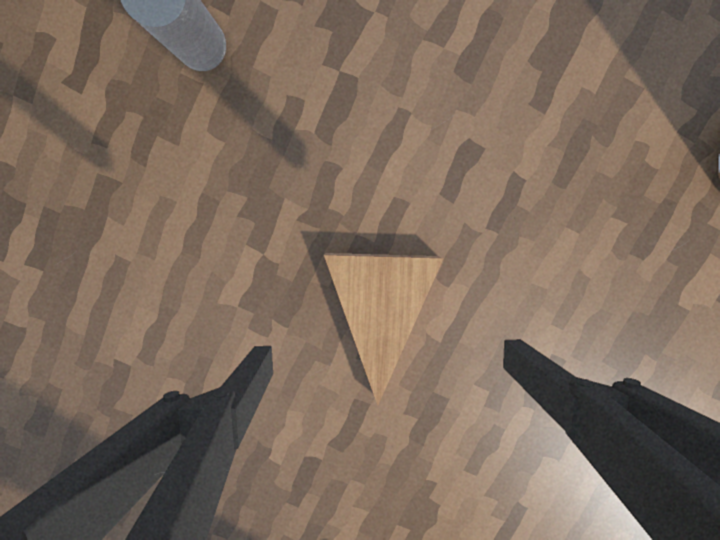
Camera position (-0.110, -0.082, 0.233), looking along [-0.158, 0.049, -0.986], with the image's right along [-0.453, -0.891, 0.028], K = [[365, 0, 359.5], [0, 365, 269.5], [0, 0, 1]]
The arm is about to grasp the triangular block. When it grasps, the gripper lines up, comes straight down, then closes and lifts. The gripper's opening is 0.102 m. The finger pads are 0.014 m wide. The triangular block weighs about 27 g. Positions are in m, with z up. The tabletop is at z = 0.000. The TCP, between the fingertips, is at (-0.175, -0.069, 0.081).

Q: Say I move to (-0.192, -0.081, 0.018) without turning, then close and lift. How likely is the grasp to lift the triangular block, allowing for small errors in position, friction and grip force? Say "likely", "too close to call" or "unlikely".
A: unlikely
